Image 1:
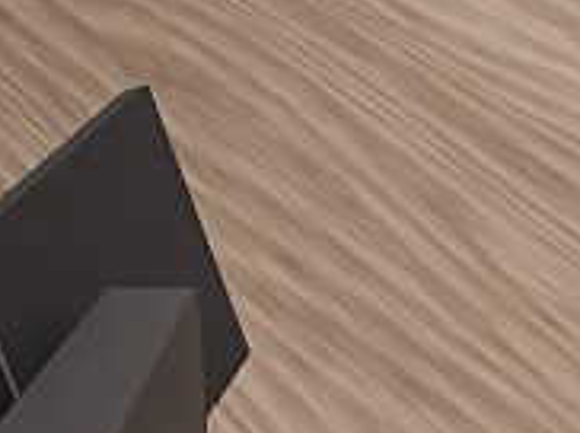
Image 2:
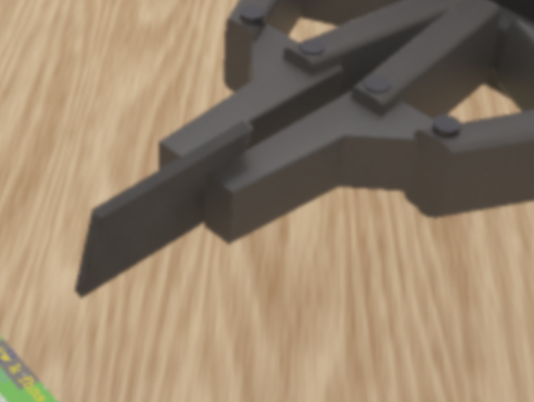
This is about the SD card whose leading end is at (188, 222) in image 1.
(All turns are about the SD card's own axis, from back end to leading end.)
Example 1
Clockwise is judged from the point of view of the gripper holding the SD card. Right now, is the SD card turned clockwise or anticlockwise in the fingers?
Anticlockwise

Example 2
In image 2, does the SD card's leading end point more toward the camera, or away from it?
Toward
